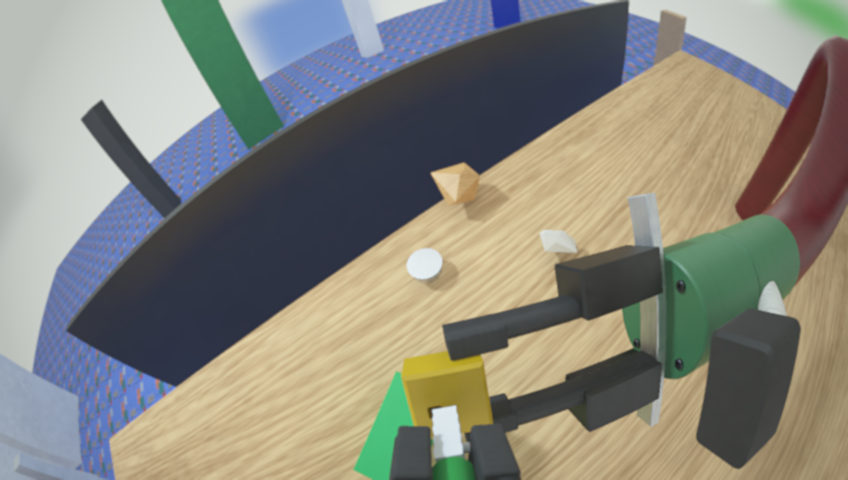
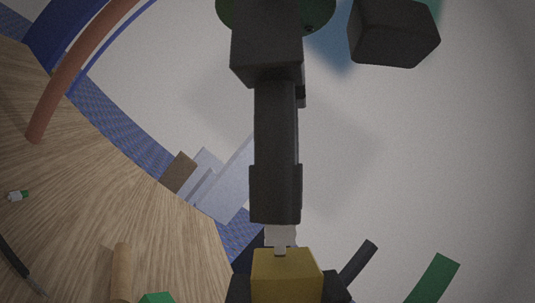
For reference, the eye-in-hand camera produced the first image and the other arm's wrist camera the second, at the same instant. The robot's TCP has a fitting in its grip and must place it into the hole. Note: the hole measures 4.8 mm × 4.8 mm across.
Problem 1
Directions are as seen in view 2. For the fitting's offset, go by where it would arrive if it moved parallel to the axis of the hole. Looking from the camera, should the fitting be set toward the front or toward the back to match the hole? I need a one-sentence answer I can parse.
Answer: It should be set toward the back.
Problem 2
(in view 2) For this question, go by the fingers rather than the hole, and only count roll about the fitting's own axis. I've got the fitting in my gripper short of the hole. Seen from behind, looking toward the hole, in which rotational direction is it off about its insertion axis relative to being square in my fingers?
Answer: Counter-clockwise
